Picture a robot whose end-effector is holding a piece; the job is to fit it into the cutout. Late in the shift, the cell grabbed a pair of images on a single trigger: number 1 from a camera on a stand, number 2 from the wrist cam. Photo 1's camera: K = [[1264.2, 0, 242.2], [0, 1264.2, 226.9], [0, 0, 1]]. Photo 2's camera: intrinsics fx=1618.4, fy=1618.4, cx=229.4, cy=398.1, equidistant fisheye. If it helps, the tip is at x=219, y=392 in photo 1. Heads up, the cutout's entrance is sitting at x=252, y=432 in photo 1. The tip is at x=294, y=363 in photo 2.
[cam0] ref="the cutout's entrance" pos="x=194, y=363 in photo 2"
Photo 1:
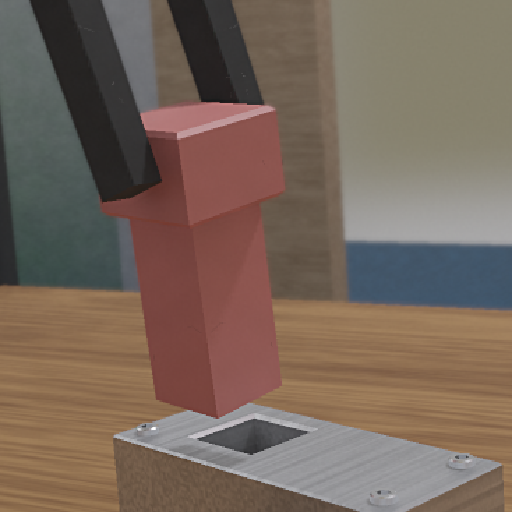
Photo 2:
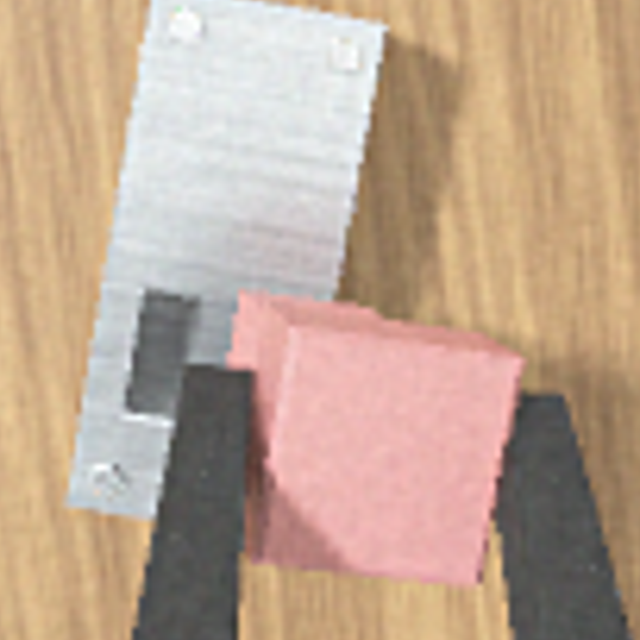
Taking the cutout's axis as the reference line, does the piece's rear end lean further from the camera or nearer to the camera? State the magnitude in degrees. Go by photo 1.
Nearer, 6°

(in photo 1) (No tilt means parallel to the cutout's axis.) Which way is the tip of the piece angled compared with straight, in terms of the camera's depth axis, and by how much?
Away from the camera, 6°

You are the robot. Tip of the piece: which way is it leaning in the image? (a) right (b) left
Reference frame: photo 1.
a

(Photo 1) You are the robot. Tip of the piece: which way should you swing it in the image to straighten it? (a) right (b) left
b

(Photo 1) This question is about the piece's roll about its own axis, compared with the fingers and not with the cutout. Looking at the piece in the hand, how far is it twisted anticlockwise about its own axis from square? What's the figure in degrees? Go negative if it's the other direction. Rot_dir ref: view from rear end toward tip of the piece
-4

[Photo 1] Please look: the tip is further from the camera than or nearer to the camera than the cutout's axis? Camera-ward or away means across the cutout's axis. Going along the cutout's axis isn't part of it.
Nearer

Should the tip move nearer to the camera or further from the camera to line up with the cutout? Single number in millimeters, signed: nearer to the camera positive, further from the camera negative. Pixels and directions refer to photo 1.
-13

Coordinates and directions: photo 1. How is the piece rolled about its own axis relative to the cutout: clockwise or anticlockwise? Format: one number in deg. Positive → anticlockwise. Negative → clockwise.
1
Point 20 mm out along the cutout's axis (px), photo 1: x=246, y=342
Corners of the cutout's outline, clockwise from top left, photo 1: x=192, y=436, x=254, y=414, x=313, y=429, x=251, y=453
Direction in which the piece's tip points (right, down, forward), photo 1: [0.12, 0.96, 0.26]
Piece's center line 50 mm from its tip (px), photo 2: x=375, y=447
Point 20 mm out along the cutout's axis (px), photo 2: x=194, y=394
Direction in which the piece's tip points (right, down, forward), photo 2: [-0.14, -0.20, 0.97]
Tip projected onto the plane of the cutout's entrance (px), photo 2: x=289, y=344
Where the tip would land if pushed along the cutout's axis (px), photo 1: x=223, y=454

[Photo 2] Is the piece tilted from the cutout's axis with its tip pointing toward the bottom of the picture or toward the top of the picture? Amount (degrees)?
Down, 2°
